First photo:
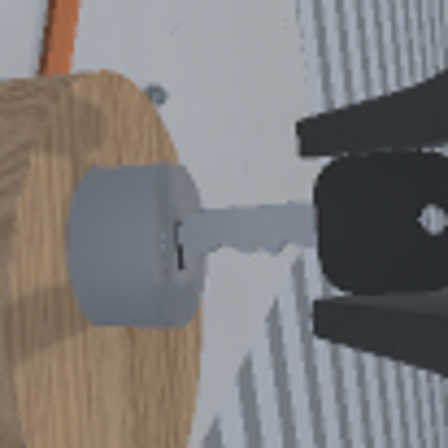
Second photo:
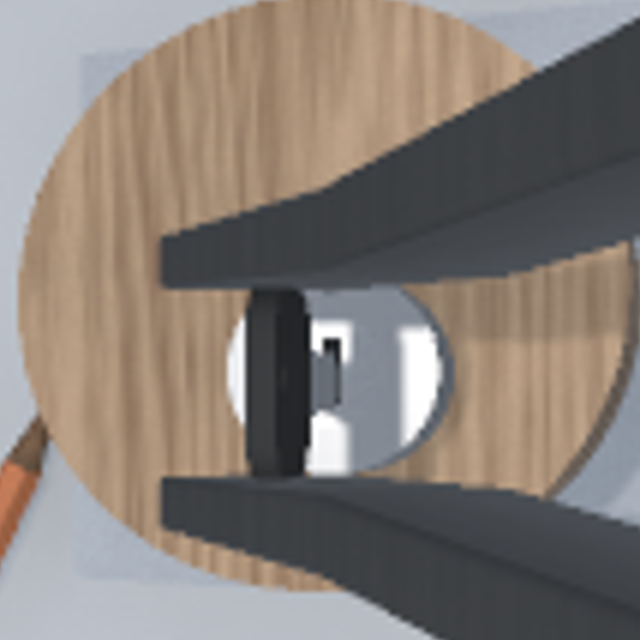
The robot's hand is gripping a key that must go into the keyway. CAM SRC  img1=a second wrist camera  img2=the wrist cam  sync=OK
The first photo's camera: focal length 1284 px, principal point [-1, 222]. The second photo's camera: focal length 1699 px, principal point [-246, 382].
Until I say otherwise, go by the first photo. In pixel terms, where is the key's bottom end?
[180, 235]

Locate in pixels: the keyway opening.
[179, 244]

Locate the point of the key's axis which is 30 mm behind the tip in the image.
[378, 223]

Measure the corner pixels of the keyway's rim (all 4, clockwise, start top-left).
[175, 219], [181, 218], [184, 269], [178, 271]

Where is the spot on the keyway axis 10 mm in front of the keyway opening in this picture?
[242, 243]

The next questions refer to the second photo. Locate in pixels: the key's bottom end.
[329, 382]

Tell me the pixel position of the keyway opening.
[329, 371]

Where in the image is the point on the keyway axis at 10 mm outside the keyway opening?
[312, 367]

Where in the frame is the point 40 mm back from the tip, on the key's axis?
[262, 382]

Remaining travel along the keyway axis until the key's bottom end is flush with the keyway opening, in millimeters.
0.2 mm

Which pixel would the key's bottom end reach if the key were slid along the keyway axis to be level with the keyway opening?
[329, 382]

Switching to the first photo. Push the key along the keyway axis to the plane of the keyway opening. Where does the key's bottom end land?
[179, 235]

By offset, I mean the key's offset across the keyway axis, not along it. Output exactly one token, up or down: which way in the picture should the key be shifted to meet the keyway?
down

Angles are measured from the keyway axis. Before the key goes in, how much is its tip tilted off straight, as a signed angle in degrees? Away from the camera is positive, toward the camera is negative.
+1.8°

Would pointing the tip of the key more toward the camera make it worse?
No

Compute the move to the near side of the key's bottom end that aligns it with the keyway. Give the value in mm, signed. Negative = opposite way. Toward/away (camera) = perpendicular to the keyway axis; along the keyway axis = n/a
0.0
